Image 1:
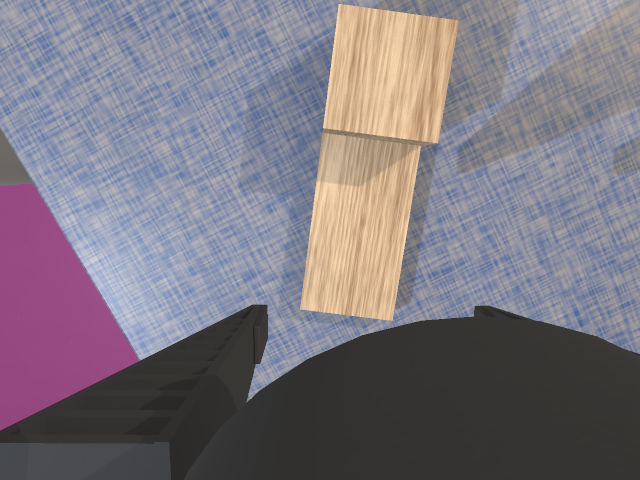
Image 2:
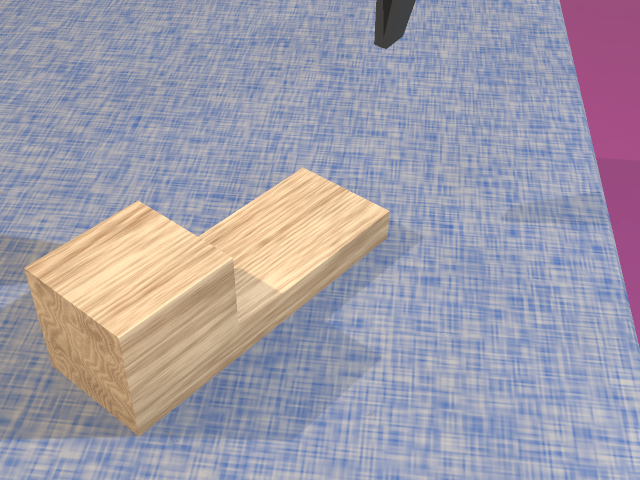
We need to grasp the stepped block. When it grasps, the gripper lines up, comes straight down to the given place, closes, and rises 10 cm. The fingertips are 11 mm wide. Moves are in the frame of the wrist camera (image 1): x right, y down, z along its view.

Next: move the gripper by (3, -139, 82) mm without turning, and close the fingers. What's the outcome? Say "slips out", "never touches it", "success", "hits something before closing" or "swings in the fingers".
slips out
